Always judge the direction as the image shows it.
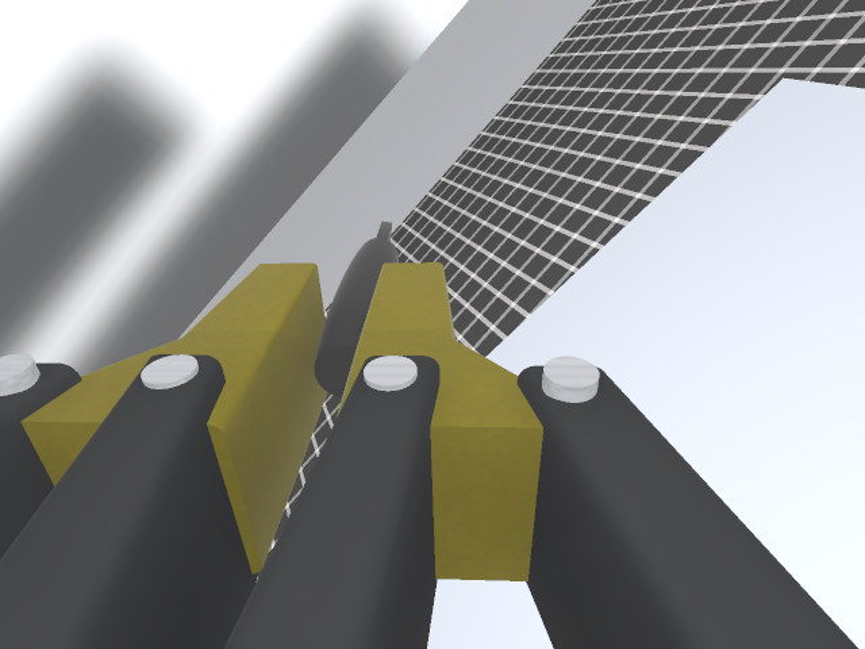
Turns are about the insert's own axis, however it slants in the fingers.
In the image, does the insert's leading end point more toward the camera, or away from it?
away

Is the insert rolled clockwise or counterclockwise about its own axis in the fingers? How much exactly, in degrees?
clockwise, 9°
